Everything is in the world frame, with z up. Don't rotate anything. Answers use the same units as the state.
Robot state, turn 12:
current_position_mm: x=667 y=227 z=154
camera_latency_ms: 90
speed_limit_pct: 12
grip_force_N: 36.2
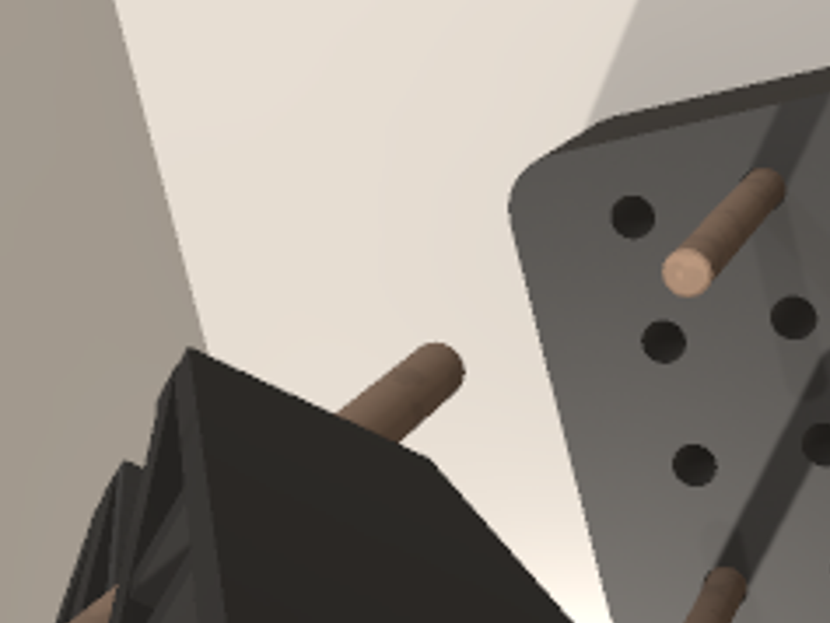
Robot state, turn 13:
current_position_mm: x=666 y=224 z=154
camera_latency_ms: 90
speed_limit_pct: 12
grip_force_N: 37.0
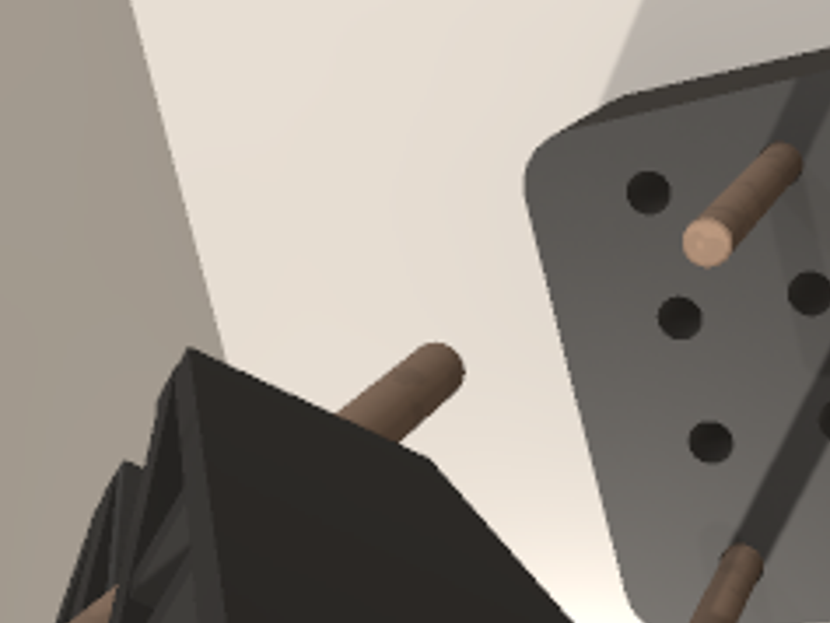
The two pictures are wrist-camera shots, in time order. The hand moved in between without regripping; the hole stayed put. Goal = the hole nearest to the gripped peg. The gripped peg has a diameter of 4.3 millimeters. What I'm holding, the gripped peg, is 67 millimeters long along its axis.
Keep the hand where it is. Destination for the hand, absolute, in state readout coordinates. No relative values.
x=666 y=224 z=154
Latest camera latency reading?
90 ms
